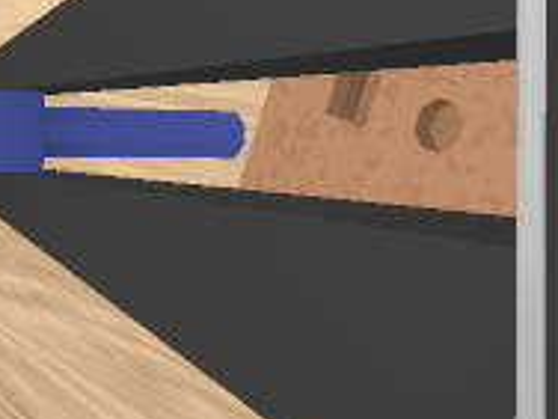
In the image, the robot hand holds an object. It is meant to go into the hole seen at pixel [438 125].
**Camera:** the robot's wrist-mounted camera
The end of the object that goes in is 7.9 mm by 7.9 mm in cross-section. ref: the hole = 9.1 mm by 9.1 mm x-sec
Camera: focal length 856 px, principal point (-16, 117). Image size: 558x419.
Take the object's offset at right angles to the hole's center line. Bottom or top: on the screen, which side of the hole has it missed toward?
bottom
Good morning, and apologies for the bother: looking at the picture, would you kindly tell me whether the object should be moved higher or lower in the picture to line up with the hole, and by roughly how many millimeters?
Higher, by 7.9 mm
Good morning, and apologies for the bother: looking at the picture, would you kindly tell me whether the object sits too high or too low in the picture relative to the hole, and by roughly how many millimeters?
Too low, by 7.9 mm
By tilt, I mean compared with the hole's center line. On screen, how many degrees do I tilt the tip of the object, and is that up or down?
7.4°, down
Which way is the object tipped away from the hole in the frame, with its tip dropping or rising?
rising
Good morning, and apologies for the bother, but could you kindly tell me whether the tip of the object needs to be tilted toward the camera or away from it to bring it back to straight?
Away
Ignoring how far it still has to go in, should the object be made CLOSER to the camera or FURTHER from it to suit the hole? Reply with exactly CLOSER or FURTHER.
CLOSER
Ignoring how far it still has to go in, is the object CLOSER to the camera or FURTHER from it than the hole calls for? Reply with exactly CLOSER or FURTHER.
FURTHER
